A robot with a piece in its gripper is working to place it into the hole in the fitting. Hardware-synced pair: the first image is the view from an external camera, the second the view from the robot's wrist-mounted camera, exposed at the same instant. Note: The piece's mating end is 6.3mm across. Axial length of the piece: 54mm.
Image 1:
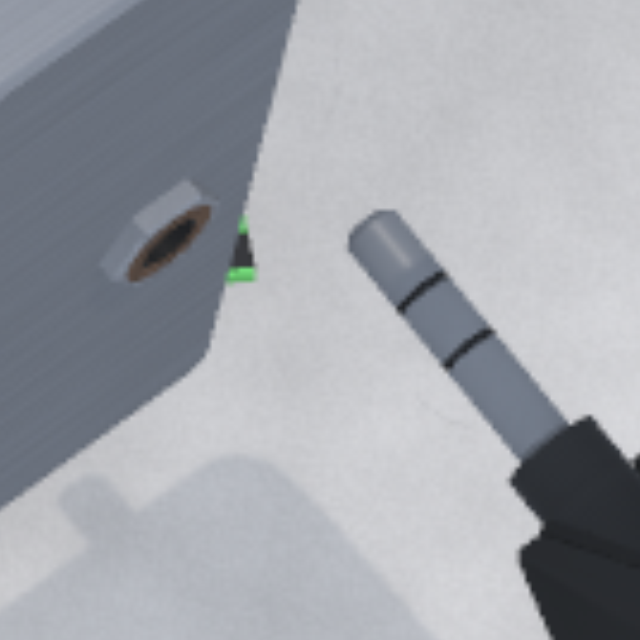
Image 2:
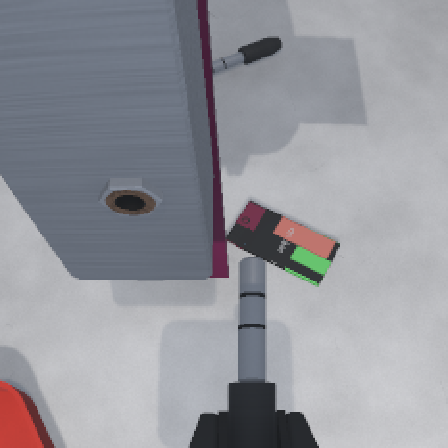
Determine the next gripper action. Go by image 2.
Swing the piece's tail end 5.0° nearer to the camera, pivoting on its tip. Shift the piece 28 mm to the left and 19 mm nearer to the camera. Then guide it straight in.
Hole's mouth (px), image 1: (169, 243)
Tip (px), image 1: (365, 223)
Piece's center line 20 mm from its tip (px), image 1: (488, 373)
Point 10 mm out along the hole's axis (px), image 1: (234, 316)
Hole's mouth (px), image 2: (130, 202)
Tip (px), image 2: (252, 259)
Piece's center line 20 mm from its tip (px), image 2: (252, 341)
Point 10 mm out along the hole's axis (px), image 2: (126, 245)
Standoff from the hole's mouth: 4 mm
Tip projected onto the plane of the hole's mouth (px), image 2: (252, 244)
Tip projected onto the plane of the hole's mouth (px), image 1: (341, 196)
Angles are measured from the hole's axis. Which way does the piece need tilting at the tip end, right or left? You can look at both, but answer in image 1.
Left
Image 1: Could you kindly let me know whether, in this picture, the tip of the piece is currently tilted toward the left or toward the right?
The tip is tilted toward the right.
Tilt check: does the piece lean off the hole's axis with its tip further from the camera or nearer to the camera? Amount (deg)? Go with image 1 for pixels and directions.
4.1° nearer
